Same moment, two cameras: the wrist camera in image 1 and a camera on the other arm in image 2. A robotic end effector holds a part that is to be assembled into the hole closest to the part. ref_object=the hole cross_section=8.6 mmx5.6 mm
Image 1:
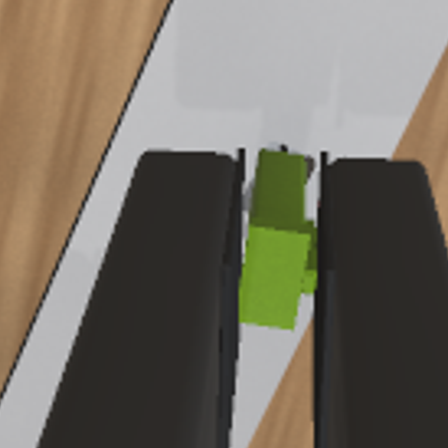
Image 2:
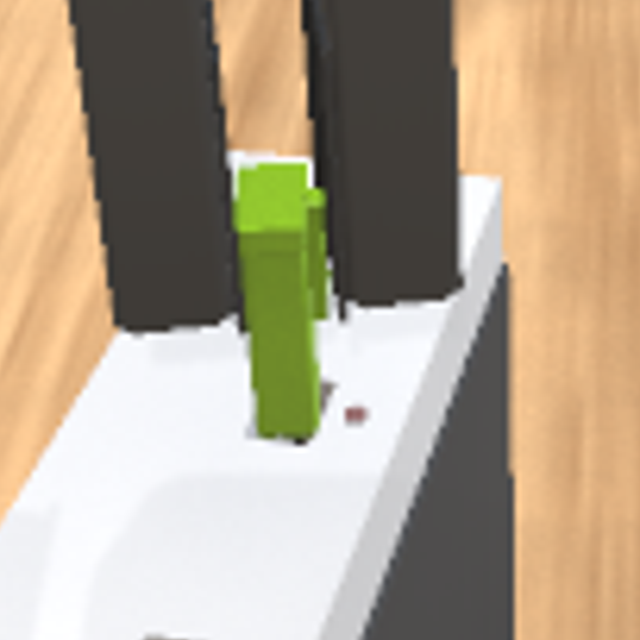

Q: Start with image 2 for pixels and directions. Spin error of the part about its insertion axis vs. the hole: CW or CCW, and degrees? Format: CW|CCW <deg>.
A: CCW 15
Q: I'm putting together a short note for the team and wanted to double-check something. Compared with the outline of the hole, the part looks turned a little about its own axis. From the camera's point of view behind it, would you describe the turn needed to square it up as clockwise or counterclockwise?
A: Clockwise
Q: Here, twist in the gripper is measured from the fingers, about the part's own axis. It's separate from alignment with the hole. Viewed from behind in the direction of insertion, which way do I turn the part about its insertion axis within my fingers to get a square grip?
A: Anticlockwise
